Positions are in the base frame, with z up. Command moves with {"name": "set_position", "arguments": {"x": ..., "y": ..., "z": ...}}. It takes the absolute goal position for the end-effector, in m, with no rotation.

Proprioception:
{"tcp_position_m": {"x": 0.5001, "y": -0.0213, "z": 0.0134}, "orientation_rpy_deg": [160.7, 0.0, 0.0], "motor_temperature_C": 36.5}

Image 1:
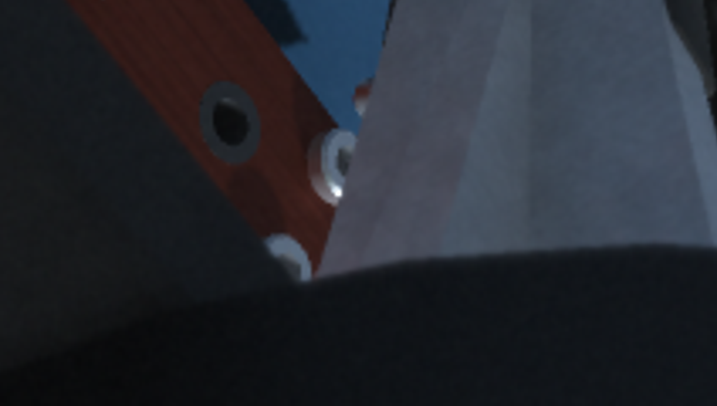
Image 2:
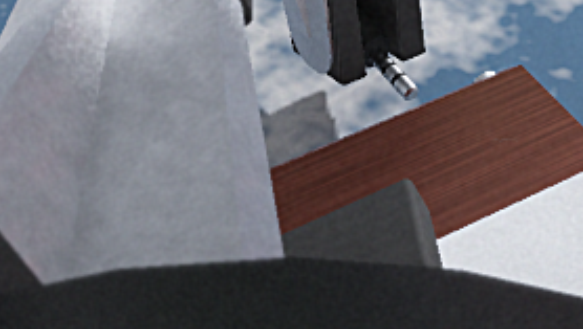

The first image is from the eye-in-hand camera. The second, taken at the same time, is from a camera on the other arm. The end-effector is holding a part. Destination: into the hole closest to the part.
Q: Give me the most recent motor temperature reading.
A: 36.5 C
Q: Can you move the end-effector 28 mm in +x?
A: {"name": "set_position", "arguments": {"x": 0.5281, "y": -0.0213, "z": 0.0134}}
